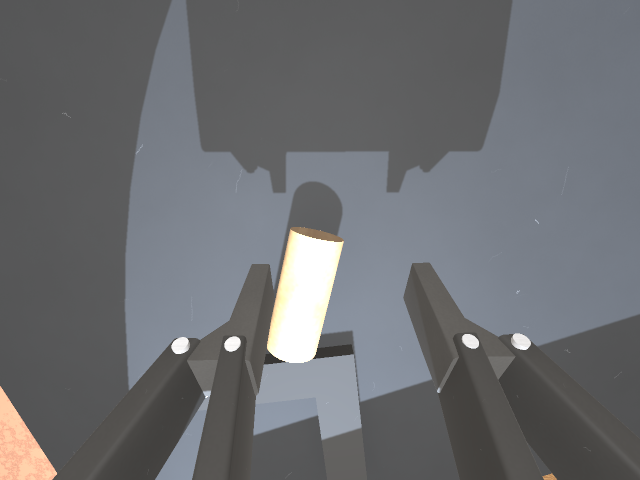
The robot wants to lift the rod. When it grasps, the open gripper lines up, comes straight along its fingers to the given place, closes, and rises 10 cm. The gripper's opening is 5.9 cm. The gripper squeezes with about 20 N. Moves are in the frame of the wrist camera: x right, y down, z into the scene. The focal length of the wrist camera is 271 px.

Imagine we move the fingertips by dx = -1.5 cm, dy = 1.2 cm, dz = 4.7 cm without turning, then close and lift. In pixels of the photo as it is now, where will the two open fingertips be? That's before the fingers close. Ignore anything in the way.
(261, 290) and (357, 289)

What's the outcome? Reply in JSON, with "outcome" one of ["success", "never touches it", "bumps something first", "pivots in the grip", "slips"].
{"outcome": "success"}
